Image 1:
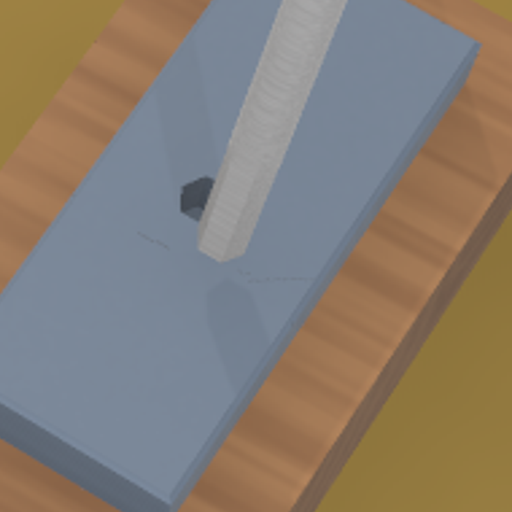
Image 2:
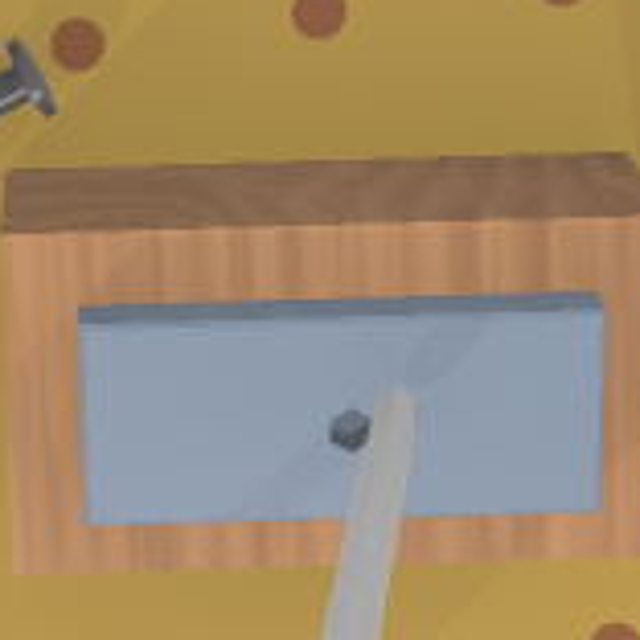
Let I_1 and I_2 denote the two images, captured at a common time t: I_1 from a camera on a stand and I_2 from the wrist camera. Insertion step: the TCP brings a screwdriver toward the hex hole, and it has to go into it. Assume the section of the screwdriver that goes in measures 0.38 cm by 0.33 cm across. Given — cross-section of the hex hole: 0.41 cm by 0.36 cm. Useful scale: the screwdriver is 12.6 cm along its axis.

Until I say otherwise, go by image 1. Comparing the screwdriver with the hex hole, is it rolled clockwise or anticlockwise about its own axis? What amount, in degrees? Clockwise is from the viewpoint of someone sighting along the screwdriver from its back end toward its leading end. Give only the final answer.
0°
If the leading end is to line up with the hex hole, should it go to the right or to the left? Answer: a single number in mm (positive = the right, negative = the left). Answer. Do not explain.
-1.8
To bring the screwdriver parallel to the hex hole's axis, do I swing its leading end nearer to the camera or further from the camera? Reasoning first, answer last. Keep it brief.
If it were straight, the screwdriver would be seen about 29° from end-on
It's seen about 39° from end-on
Its back end leans 39 - 29 = 10° further from the camera, so its leading end points nearer to the camera
Final answer: further
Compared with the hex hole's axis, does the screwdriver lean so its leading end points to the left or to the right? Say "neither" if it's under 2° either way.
left
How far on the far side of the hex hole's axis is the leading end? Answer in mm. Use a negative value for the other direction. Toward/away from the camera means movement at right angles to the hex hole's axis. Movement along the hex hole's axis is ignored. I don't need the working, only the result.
-4.3
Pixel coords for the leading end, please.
(219, 243)
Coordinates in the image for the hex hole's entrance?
(206, 200)
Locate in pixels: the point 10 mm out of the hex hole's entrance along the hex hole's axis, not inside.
(226, 129)
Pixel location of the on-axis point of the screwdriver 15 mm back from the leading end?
(272, 107)
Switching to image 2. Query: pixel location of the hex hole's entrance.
(351, 430)
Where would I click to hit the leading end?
(397, 406)
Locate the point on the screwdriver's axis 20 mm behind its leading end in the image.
(379, 491)
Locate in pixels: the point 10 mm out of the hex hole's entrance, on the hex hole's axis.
(363, 472)
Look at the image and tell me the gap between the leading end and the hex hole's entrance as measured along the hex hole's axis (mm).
2.3
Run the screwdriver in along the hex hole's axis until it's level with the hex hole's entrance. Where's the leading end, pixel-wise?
(394, 397)
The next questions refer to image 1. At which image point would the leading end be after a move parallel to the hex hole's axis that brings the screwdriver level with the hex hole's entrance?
(215, 258)
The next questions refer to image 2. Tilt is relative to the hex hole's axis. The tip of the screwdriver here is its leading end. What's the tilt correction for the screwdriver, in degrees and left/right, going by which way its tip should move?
10° left
